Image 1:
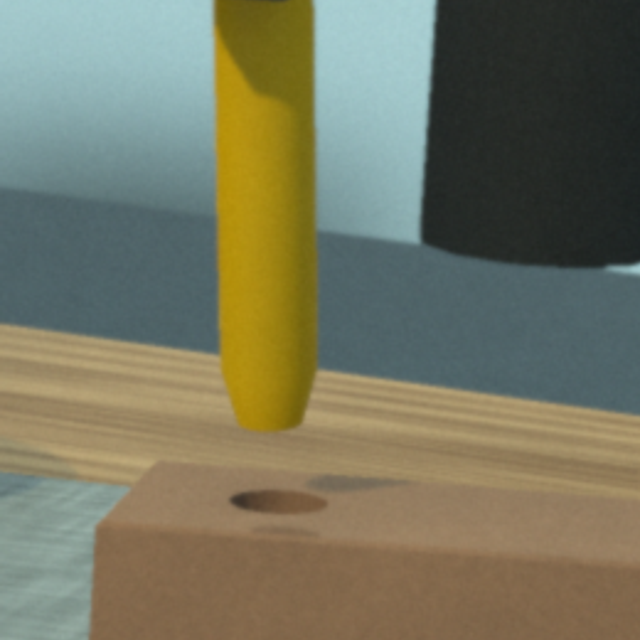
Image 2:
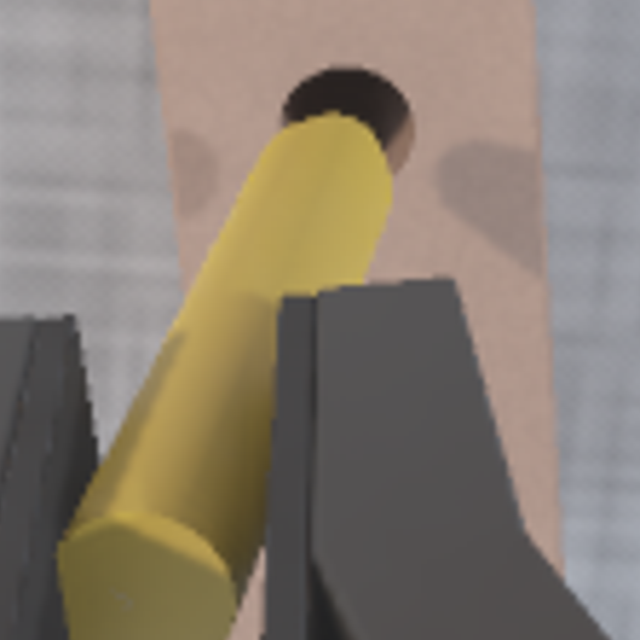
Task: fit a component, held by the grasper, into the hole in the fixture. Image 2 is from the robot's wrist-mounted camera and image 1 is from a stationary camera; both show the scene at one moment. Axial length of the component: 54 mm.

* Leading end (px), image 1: x=270, y=421
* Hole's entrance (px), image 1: x=278, y=502
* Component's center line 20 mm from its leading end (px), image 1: x=266, y=191
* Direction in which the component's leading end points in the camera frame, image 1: [-0.07, 0.95, 0.30]
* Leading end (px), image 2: x=335, y=159
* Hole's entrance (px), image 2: x=346, y=130
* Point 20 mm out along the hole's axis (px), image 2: x=346, y=267
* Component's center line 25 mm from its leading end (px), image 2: x=262, y=325
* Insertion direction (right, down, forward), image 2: [-0.07, -0.47, 0.88]
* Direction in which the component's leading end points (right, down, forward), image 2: [0.07, -0.43, 0.90]
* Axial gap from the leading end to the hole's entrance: 7 mm
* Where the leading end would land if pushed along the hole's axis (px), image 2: x=336, y=114
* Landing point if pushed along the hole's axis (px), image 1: x=265, y=502
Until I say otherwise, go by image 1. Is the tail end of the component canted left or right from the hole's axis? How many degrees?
4° left
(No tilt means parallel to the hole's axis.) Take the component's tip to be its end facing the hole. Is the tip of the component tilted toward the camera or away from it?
away
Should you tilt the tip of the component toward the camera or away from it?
toward
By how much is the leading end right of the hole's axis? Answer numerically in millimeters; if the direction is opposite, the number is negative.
-1
